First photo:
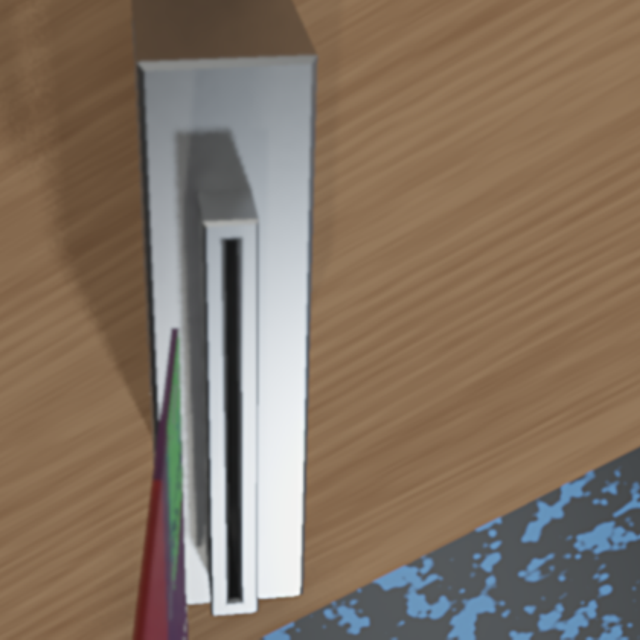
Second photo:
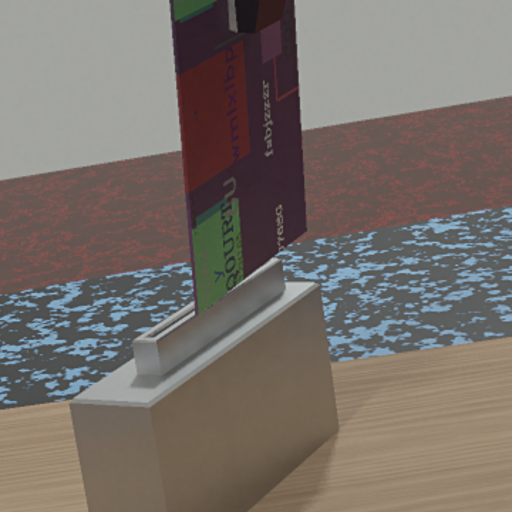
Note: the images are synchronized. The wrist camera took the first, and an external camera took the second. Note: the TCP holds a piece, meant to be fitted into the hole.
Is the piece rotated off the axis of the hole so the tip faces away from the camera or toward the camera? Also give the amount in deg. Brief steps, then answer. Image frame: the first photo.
If it were straight, the piece would be seen about 42° from end-on
It's seen about 39° from end-on
Its tail end leans 42 - 39 = 3° toward the camera, so its tip points away from the camera
Answer: Away, 3 degrees
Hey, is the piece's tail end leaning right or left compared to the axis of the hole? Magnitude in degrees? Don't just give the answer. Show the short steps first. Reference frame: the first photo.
Tip at (181, 518)
10 mm back along its center line: (176, 573)
If it were straight, that would be at (186, 577)
The difference has a component of 9.4 px left
At about 8.7 px/mm, that's 9.4 / 8.7 = 1.1 mm
Its tail end leans asin(1.1 / 10) = 6° that way, so its tip points right
Answer: Left, 6 degrees
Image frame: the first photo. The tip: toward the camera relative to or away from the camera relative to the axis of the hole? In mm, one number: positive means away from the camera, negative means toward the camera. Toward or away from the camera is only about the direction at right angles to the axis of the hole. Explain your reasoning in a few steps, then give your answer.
The first photo: tip at (181, 518), hole at (233, 436)
The second photo: tip at (254, 271), hole at (210, 296)
Let g be the gap along the axis, d the offset away from the first photo's camera, and s the offset to the right in the first photo
s ≈ -7.5 mm
In the first photo it looks 8.7 mm out along the axis: 0.62 g + 0.78 d + 0.03 s = 8.7
In the second photo it looks 4.3 mm out along the axis: 0.96 g + 0.25 d + 0.13 s = 4.3
Solving: g = 3.2 mm, d = 8.9 mm
Answer: 8.9
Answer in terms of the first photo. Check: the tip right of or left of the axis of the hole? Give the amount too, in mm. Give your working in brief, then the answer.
Tip at (181, 518), hole at (233, 436)
Gap along the axis ≈ 3.2 mm
Pushed straight in, it lands at (179, 500)
Its miss has a component of 61.0 px left
Scale that way ≈ 8.11 px/mm
Offset = 61.0 / 8.11 = 7.5 mm
Answer: Left, 7.5 mm
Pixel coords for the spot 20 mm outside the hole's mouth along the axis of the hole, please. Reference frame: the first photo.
(251, 552)
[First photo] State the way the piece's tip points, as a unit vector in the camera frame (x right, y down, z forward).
[0.00, -0.42, 0.91]
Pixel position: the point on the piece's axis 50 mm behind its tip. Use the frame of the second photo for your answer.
(239, 60)
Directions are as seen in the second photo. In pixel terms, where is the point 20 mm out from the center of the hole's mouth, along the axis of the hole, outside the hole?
(197, 212)
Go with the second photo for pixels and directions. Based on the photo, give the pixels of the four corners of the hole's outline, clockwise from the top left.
(148, 335), (261, 261), (266, 261), (154, 335)
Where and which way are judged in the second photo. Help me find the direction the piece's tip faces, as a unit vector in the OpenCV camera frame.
[0.04, 0.91, 0.41]
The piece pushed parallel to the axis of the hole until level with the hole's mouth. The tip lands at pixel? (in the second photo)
(255, 284)
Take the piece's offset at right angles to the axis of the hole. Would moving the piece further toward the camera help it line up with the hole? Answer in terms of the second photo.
Yes
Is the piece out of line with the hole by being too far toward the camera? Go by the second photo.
No
